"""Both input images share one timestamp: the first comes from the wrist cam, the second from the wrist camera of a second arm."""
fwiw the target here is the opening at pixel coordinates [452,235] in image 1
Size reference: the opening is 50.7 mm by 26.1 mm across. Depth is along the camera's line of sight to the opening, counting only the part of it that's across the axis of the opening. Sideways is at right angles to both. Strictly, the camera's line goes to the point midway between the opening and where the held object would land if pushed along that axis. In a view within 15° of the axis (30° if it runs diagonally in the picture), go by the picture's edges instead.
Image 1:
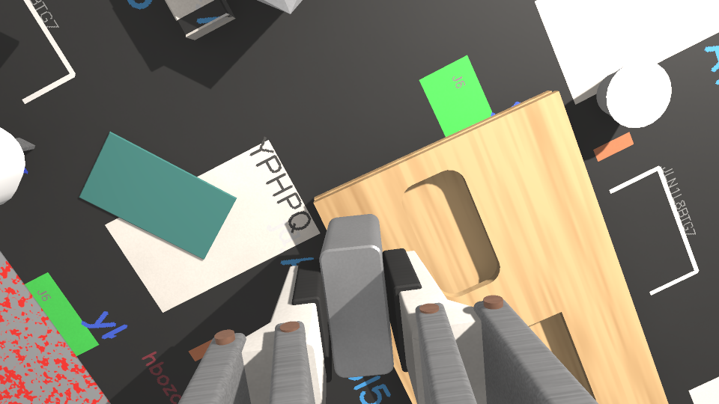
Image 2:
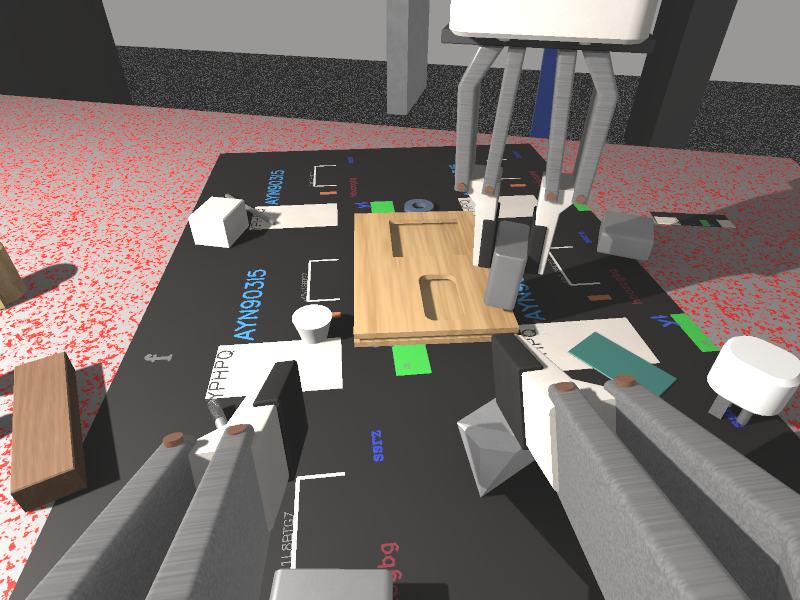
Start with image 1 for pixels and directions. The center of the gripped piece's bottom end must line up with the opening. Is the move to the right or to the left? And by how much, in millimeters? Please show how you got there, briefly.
Leading end at (359, 270), opening at (452, 235)
Gap along the axis ≈ 8.7 mm
Pushed straight in, it lands at (358, 262)
Its miss has a component of 96.7 px to the left
Scale that way ≈ 2.54 px/mm
Offset = 96.7 / 2.54 = 38.1 mm
=> Right, 38.1 mm

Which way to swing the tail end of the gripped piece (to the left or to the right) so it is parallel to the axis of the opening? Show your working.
Leading end at (359, 270)
30 mm back along its center line: (357, 304)
If it were straight, that would be at (364, 303)
The difference has a component of 5.9 px to the left
At about 3.09 px/mm, that's 5.9 / 3.09 = 1.9 mm
Its tail end leans asin(1.9 / 30) = 4° that way, so its leading end points to the right
=> Right

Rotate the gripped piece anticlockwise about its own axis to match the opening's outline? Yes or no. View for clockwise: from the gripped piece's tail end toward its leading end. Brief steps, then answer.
Across its leading end, its midline runs from (336, 272) to (382, 268)
Matched to the opening, that would run from (338, 279) to (380, 261)
So it's rolled about 18° clockwise
=> Yes

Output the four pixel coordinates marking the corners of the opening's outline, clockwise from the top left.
(396, 192), (458, 164), (505, 276), (445, 302)

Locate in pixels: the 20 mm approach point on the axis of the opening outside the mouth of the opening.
(464, 251)

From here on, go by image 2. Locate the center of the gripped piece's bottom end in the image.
(501, 288)

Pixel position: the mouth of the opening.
(441, 295)

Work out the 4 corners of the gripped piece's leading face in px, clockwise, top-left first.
(490, 268), (516, 273), (512, 310), (484, 304)

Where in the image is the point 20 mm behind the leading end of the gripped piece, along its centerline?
(507, 262)

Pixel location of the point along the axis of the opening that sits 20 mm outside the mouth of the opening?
(442, 270)

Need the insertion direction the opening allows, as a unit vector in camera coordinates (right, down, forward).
[-0.01, 0.80, 0.60]

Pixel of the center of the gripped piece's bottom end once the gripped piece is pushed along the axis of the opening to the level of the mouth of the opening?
(499, 299)
